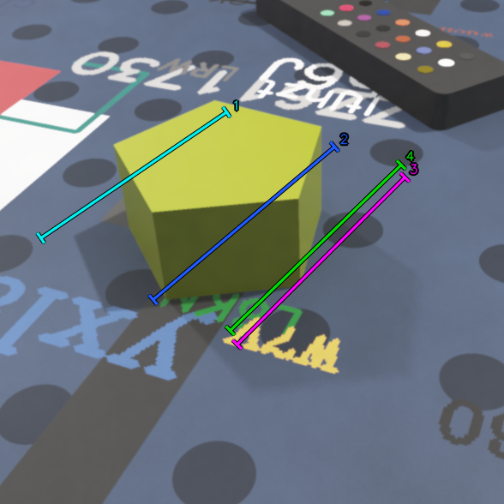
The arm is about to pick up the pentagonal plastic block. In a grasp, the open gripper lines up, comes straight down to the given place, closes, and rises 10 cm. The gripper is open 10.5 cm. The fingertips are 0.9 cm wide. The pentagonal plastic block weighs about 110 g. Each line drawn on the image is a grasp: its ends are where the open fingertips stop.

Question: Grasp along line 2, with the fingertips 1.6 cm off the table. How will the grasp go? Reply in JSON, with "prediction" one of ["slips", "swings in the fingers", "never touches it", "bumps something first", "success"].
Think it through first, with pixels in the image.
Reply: Open fingertips: [153, 299] and [334, 146]
Way in: clear.
The fingers overlap it by 2.0 cm from their tips.
Width at the pads: 6.0 cm
Once gripped, the pads press on it about 20° from head-on.
Weight: about 110 g
Center of mass: [224, 196], 1.4 cm horizontally from the middle of where it's gripped
The pads can hold that.
Answer: {"prediction": "success"}
